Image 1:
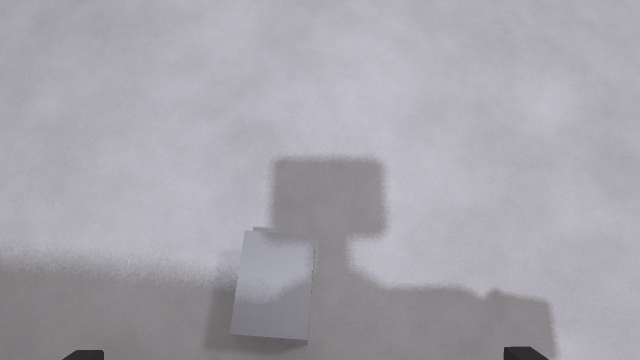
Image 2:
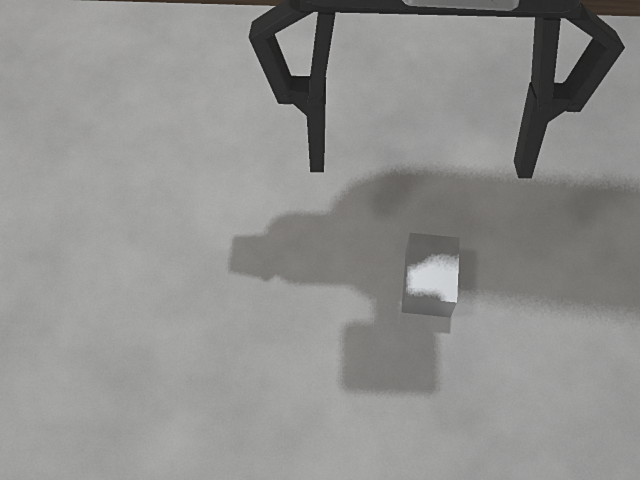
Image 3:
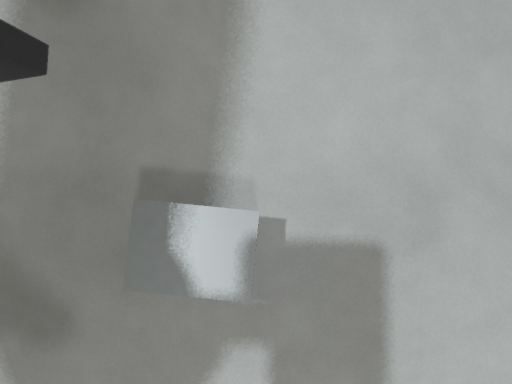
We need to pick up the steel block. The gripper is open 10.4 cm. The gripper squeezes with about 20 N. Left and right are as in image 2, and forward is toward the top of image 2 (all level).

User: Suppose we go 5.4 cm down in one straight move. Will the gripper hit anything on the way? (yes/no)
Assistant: no
